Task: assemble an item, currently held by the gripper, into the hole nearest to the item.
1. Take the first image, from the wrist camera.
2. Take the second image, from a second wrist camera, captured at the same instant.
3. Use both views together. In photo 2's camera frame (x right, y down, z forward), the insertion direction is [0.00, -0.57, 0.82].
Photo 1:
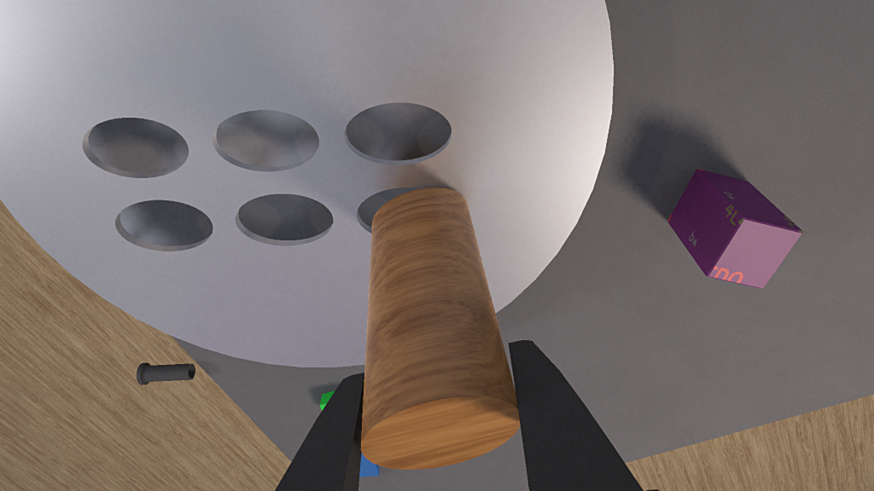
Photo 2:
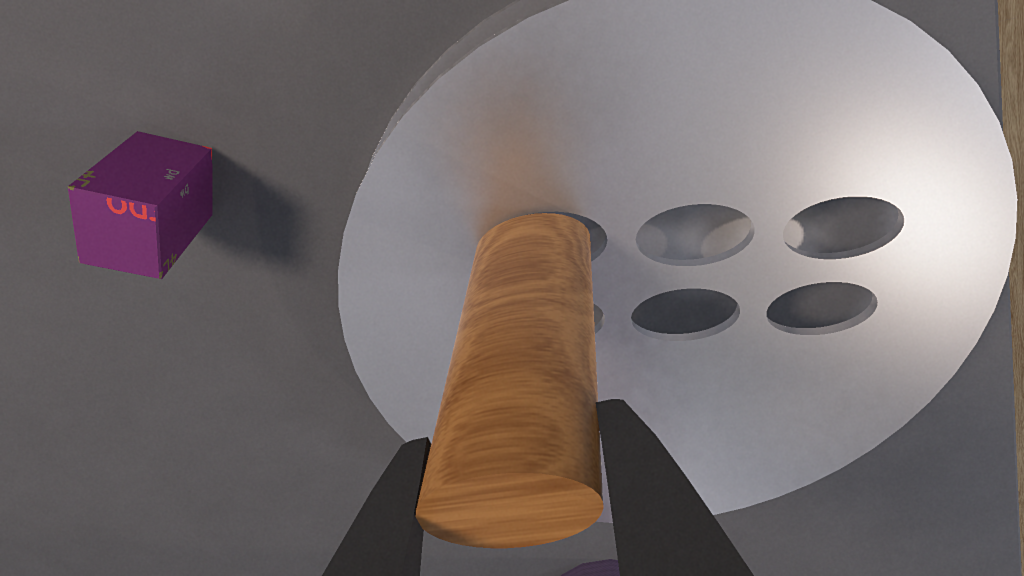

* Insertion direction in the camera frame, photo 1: [0.00, -0.53, 0.85]

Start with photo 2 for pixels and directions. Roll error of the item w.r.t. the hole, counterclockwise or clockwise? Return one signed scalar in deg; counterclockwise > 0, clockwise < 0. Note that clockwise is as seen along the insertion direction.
13

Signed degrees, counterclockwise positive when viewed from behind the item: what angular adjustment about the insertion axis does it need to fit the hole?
-13
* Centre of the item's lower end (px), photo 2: (532, 245)
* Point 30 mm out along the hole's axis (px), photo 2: (553, 294)
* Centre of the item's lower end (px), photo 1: (419, 216)
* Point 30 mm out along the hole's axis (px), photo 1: (401, 255)
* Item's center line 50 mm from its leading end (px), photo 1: (427, 291)
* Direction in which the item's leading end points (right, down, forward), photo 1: [-0.07, -0.53, 0.84]
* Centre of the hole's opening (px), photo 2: (548, 243)
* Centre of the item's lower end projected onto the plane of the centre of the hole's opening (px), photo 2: (532, 243)

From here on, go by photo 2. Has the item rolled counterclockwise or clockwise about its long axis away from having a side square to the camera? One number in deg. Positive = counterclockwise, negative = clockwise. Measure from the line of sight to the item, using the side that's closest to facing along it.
19

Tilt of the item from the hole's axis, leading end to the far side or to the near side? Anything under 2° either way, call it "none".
none

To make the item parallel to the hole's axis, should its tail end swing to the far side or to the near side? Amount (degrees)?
Far side, 1°
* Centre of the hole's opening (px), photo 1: (405, 214)

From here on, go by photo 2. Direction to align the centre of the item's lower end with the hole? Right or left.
Right

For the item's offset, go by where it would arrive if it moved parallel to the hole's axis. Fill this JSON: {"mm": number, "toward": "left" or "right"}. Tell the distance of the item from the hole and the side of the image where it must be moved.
{"mm": 6, "toward": "right"}
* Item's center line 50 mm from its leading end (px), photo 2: (523, 338)
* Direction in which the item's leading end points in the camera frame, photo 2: [0.07, -0.57, 0.82]
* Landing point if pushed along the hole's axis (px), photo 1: (419, 214)
